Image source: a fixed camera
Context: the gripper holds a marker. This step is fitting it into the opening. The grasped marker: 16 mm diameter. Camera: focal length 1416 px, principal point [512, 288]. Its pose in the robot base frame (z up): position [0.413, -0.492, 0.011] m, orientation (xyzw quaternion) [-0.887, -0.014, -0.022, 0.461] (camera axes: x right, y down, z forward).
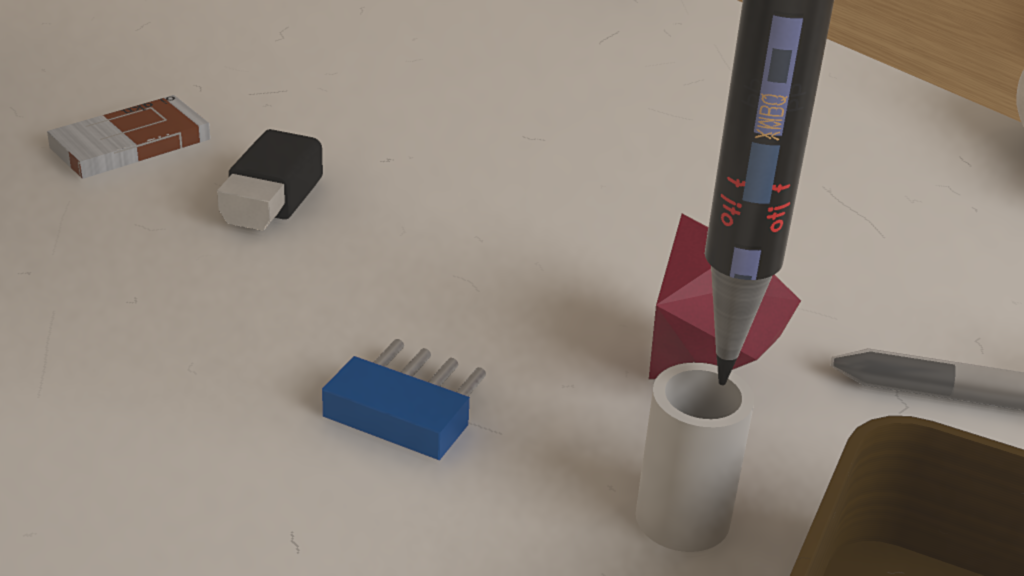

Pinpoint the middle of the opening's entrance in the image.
[703, 394]
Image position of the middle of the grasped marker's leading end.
[722, 383]
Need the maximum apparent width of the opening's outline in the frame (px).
78
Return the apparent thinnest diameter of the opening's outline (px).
48
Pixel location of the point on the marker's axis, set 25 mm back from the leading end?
[737, 292]
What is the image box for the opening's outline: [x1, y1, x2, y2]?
[665, 370, 742, 419]
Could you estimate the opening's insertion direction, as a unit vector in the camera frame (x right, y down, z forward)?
[-0.05, 0.82, 0.57]
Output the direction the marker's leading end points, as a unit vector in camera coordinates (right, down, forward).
[-0.04, 0.79, 0.61]
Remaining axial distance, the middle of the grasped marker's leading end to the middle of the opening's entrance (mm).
1.2 mm
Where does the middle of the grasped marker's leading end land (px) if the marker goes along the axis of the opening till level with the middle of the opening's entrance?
[721, 387]
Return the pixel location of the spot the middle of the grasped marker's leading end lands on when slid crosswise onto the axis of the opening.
[704, 389]
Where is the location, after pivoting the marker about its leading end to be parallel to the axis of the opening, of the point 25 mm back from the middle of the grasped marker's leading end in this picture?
[738, 289]
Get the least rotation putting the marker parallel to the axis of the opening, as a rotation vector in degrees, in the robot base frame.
[-2, 1, 0]
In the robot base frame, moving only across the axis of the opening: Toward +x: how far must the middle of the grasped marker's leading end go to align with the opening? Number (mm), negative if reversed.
-4.2
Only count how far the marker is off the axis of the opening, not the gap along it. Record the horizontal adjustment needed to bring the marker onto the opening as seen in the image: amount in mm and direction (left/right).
3.6 mm left
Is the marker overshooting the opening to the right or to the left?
right
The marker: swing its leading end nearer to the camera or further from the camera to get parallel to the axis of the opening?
Nearer
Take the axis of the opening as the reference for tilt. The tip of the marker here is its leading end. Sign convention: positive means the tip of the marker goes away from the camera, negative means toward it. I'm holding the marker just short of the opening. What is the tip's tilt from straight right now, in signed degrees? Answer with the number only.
2
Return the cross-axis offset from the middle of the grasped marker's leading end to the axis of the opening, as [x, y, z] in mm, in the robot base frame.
[-4.2, -2.7, 0.0]
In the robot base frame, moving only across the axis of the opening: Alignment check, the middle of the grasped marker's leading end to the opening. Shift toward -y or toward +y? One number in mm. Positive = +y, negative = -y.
-2.7
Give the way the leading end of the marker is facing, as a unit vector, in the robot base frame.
[0.01, 0.04, -1.00]
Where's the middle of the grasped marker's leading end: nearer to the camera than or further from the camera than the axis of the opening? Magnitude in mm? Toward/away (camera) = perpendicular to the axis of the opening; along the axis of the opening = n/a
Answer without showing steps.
3.5 mm further
